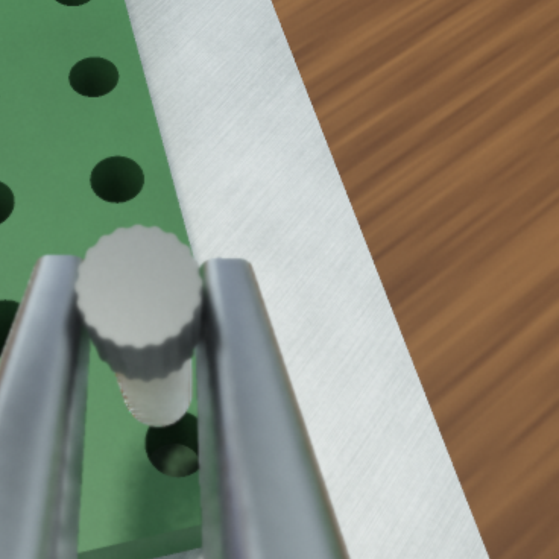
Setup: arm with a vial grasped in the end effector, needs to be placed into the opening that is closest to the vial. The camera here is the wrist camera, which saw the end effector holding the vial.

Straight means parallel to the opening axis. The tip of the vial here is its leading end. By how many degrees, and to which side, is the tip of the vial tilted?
2.8° to the right
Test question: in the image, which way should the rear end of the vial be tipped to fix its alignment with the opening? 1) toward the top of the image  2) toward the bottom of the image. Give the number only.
1
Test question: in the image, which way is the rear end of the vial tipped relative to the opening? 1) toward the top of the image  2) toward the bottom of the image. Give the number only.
2
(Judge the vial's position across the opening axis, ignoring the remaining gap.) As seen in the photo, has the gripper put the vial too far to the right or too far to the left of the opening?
It has put it too far to the left.
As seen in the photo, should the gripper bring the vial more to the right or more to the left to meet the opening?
It should bring it more to the right.
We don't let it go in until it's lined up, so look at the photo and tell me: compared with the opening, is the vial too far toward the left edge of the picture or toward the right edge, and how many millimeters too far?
Toward the left edge, 3 mm
